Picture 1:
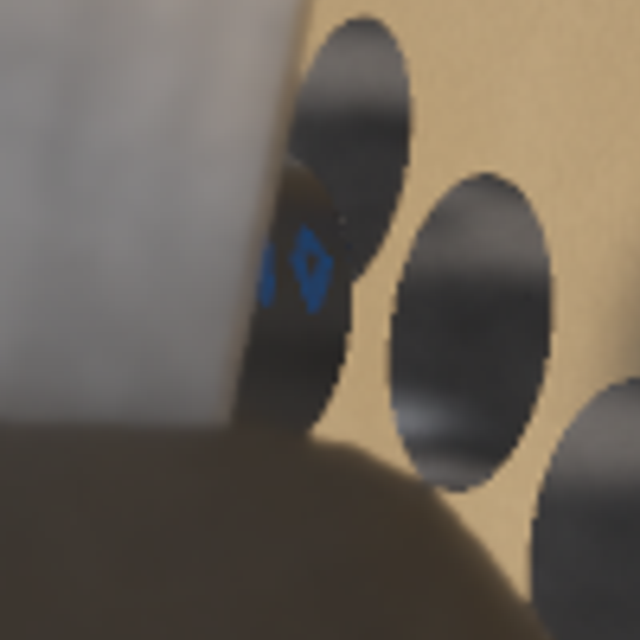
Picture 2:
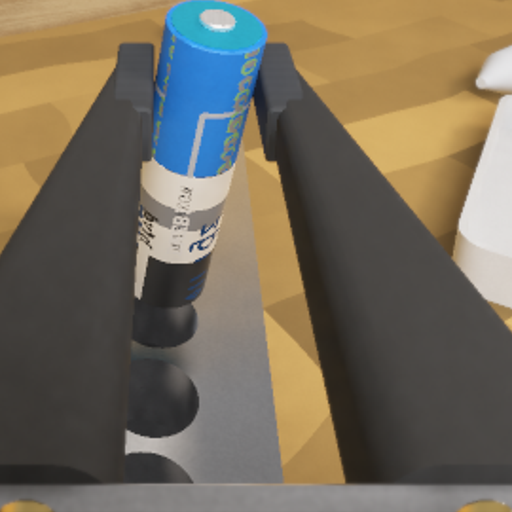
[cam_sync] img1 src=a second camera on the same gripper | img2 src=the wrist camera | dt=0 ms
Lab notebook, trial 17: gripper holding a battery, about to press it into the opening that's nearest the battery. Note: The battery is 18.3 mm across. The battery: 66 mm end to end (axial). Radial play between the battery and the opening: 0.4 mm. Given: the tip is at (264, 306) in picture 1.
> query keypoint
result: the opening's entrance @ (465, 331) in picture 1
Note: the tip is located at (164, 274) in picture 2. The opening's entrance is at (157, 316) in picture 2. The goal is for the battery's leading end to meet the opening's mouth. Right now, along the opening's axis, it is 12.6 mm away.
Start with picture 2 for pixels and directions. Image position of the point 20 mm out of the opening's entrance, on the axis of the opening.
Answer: (168, 244)
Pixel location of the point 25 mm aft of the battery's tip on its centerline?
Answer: (181, 190)
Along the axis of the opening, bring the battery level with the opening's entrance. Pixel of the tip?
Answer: (157, 319)
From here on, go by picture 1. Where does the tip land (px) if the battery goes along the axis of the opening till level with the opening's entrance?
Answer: (473, 340)
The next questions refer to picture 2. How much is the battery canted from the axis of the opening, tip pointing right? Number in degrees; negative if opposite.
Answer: -2
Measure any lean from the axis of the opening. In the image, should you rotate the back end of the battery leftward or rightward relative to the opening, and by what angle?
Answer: Leftward, 2°
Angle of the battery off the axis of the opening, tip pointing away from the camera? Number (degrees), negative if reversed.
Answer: 9
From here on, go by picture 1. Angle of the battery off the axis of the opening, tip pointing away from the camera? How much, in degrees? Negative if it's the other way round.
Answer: 8
